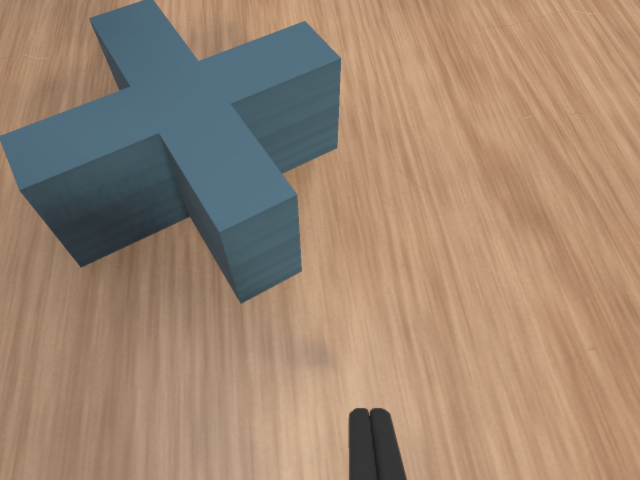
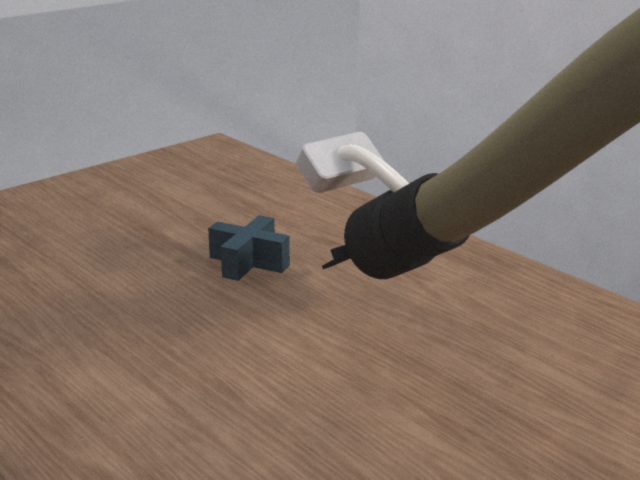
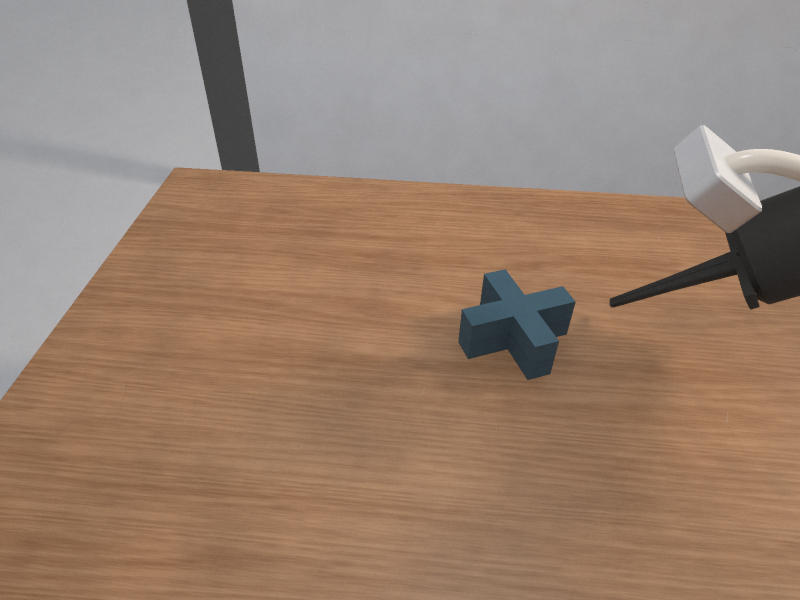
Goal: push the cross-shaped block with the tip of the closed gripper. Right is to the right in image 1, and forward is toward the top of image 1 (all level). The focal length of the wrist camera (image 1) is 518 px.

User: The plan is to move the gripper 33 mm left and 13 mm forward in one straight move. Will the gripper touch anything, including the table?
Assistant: No.

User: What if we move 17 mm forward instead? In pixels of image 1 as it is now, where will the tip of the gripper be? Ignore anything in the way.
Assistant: (365, 338)
